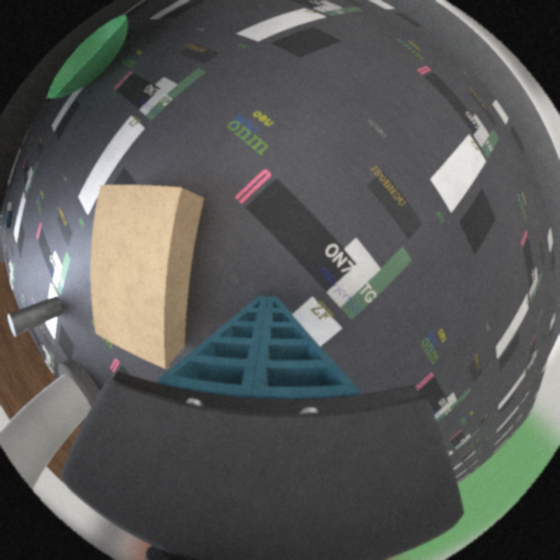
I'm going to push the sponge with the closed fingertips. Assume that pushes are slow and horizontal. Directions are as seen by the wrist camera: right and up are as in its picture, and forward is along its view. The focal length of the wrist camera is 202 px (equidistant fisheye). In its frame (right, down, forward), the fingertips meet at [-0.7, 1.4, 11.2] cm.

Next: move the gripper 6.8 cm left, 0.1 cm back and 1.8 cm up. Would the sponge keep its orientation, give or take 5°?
Yes.
